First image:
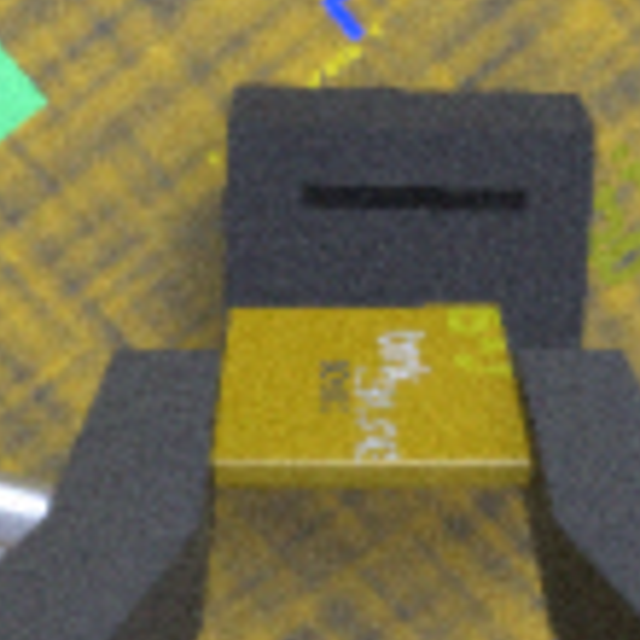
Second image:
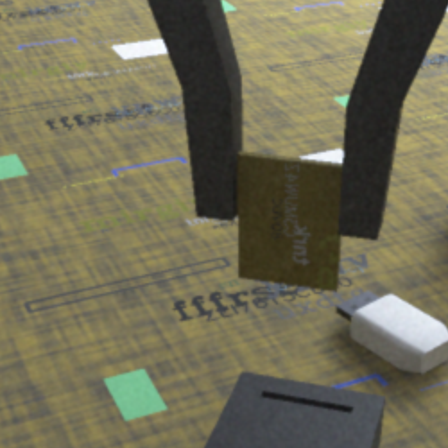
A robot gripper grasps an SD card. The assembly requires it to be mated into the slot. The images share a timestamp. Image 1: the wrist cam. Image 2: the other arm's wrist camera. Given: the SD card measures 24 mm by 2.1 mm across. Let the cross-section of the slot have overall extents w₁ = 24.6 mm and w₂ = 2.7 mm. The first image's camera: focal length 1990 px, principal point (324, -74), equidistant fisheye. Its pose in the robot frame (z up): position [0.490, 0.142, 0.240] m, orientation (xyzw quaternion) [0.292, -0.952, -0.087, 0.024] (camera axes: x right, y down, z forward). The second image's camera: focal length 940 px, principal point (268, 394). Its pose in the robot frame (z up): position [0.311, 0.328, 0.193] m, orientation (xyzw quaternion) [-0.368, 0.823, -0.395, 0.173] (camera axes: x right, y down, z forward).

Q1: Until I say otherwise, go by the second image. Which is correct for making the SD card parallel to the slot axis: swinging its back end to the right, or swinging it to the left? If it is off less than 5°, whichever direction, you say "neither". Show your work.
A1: Leading end at (288, 282)
30 mm back along its center line: (291, 167)
If it were straight, that would be at (290, 166)
The difference has a component of 0.2 px to the right
At about 4.56 px/mm, that's 0.2 / 4.56 = 0.0 mm
Its back end leans asin(0.0 / 30) = 0° that way
Final answer: neither
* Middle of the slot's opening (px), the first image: (412, 198)
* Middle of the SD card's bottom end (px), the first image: (364, 317)
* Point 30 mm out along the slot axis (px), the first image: (424, 298)
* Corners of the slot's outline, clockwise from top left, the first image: (298, 184), (526, 189), (525, 212), (297, 207)
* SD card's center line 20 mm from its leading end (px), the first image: (368, 410)
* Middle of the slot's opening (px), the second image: (306, 401)
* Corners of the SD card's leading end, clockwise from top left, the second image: (241, 273), (338, 287), (336, 292), (238, 278)
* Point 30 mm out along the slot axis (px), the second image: (310, 305)
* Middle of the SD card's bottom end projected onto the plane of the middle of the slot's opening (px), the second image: (285, 397)
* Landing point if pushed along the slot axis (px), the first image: (359, 195)
